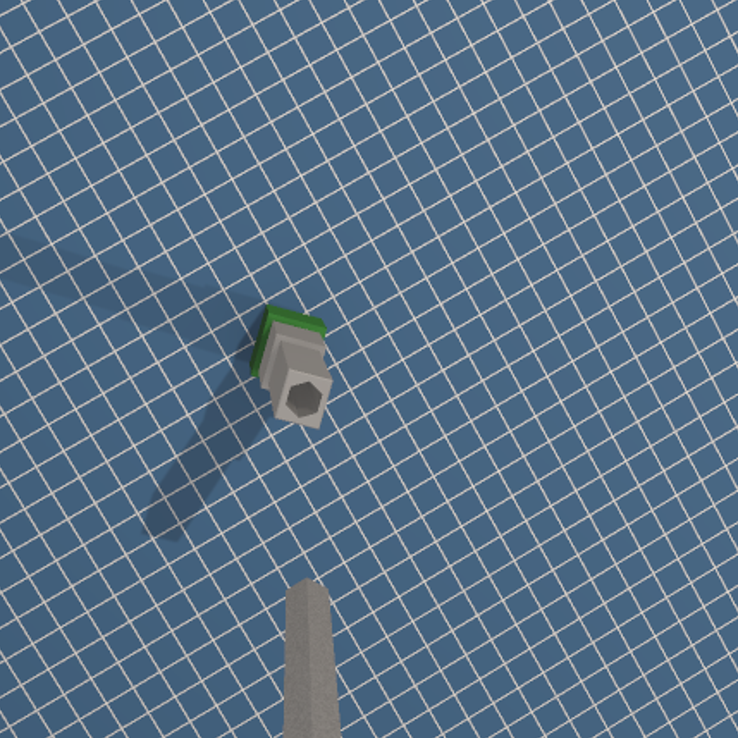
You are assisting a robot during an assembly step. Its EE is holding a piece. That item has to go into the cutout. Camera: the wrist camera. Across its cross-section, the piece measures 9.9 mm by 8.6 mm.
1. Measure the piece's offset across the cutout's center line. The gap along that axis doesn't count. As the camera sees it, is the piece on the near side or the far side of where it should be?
the far side

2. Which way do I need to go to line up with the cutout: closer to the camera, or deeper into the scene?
Closer to the camera.

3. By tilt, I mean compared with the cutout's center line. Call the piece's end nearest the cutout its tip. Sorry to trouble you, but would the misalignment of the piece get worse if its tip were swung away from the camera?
Yes

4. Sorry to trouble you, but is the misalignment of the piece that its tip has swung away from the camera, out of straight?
Yes

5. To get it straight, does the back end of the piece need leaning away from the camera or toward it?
Away from the camera

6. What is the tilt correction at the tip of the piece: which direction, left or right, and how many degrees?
Left, 4°

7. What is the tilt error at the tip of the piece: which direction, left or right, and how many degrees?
Right, 4°

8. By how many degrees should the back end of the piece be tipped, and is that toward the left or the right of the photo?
4°, toward the right.

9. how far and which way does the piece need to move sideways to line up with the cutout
10.5 mm right

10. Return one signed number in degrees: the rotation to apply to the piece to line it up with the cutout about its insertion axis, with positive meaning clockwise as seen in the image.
18

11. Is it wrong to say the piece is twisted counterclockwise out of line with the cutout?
No
